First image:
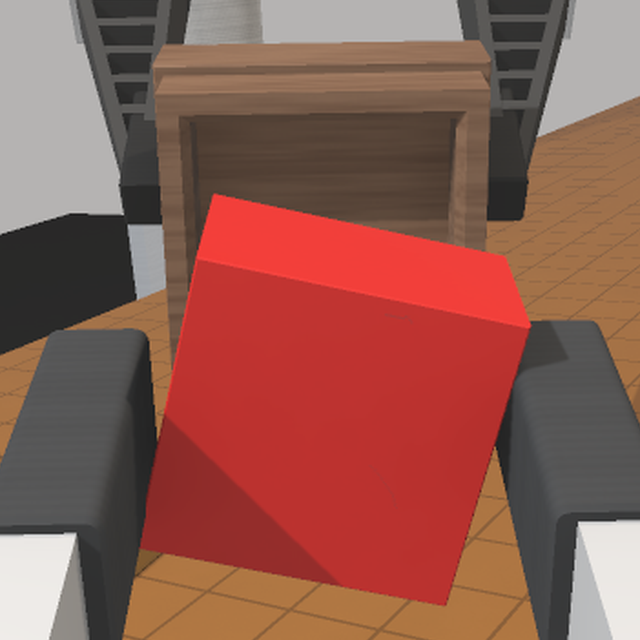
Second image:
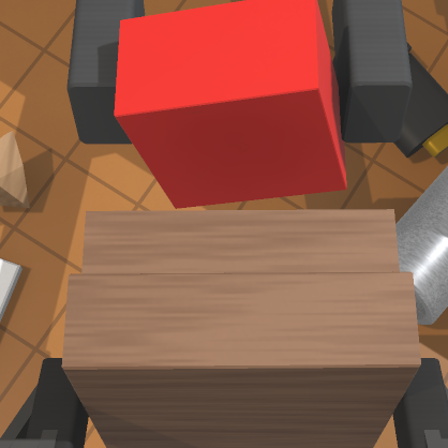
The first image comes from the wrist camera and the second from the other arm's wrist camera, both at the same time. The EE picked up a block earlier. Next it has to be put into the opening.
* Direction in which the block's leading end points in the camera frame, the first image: [-0.02, -0.32, 0.95]
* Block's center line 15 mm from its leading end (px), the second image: (238, 86)
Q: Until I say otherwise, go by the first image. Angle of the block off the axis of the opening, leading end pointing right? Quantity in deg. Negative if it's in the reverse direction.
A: 0.6
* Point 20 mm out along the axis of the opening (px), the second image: (238, 167)
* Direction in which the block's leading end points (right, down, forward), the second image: [0.00, 0.92, -0.40]
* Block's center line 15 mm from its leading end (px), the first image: (327, 418)
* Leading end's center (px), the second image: (238, 155)
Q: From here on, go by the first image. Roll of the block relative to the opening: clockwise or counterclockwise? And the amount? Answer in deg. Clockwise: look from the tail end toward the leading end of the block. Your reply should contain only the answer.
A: 13.7 degrees clockwise
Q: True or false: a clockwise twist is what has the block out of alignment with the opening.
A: True
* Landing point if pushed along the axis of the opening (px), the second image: (239, 283)
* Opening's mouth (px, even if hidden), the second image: (239, 272)
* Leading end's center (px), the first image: (327, 357)
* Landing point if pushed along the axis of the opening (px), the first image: (326, 277)
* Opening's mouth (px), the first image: (325, 248)
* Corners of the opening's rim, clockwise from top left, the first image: (188, 125), (457, 120), (452, 362), (201, 367)
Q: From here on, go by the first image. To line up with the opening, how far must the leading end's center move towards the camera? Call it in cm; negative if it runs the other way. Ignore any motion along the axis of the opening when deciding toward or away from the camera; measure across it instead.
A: 0.43
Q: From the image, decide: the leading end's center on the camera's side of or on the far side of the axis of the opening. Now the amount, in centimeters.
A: 0.43 cm to the far side
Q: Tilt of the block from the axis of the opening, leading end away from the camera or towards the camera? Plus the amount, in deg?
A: 0.4 degrees away
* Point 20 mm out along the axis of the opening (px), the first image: (327, 307)
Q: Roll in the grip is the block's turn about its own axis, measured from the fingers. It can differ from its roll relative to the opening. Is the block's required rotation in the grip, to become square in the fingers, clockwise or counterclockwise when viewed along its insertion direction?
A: Counterclockwise
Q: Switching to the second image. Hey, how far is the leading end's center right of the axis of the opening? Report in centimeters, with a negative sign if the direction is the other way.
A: 0.00
